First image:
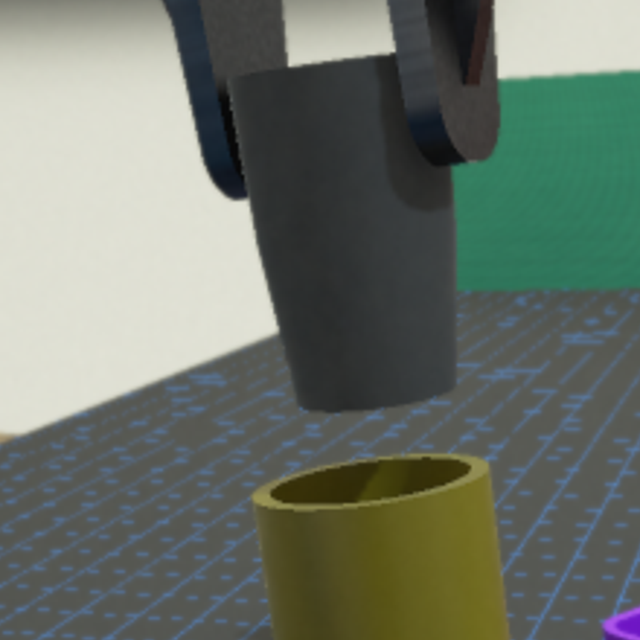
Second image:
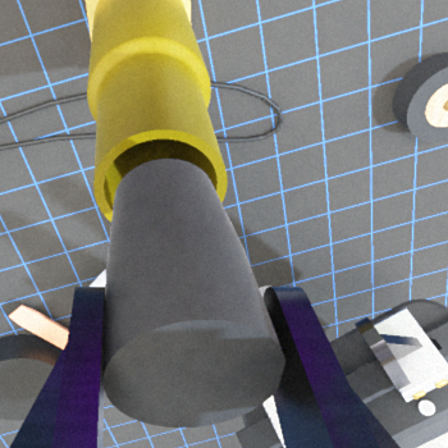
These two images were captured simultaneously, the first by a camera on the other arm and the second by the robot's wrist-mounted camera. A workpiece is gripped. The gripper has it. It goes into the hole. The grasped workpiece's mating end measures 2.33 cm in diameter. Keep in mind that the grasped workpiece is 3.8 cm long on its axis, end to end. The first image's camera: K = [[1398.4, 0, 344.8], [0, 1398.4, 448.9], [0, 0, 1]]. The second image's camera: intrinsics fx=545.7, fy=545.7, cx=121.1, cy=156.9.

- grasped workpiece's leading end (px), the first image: (377, 393)
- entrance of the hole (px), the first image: (370, 479)
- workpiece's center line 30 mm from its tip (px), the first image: (343, 137)
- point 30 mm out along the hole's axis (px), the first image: (335, 224)
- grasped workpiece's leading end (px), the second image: (164, 199)
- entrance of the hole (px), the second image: (160, 187)
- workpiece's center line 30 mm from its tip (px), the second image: (186, 329)
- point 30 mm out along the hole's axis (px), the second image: (173, 295)
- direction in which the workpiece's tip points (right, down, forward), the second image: [-0.04, -0.57, 0.82]
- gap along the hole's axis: 9.5 mm
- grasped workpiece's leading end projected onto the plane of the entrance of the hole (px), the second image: (160, 171)
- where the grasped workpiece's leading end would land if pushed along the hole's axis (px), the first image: (387, 471)
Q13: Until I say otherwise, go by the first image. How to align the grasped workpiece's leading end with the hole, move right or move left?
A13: left
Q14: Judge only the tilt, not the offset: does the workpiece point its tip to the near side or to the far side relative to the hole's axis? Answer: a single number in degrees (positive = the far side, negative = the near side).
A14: +3
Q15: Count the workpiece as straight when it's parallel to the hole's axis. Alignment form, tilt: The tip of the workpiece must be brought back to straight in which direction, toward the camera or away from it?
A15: The tip must be brought back 3° toward the camera.
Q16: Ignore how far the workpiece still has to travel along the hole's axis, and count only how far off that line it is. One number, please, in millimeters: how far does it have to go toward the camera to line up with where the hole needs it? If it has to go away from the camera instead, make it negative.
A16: +3.5 mm
